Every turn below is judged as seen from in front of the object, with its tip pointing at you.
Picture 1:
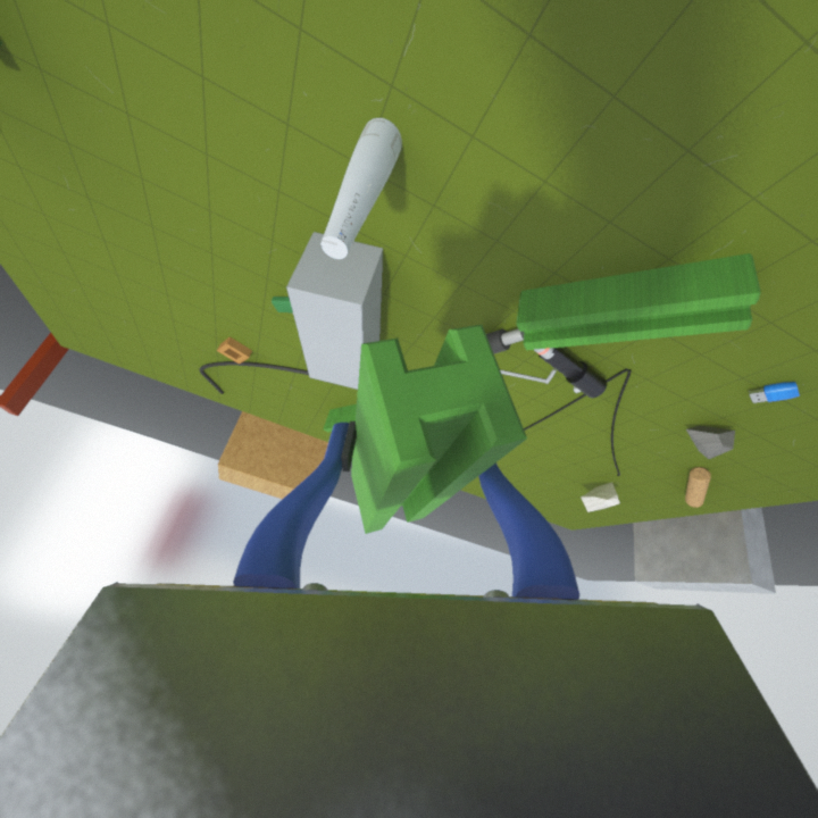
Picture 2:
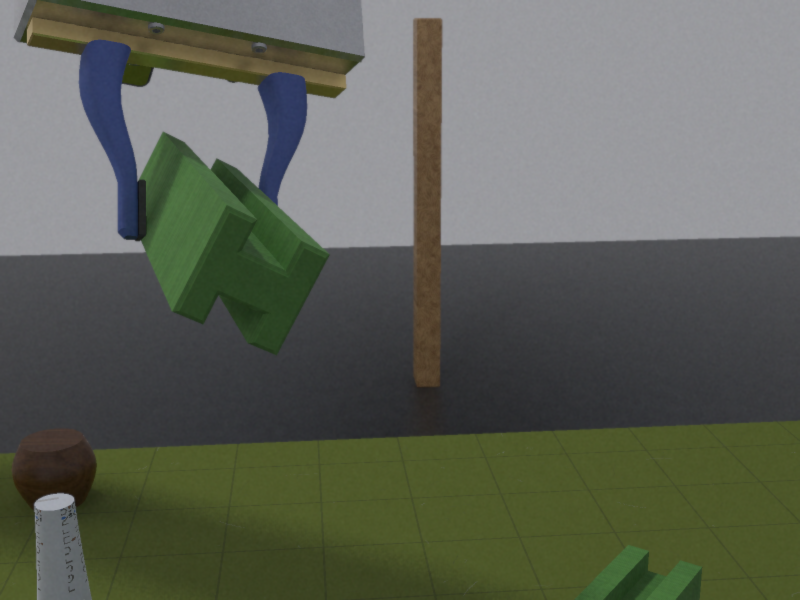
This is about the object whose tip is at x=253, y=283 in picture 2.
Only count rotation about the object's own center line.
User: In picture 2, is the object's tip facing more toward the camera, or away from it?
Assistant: Toward
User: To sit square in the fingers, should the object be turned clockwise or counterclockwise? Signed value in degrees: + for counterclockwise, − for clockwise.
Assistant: 18
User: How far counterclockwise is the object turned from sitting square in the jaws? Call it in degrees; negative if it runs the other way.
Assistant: -18
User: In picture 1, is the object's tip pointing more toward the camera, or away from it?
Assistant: Away
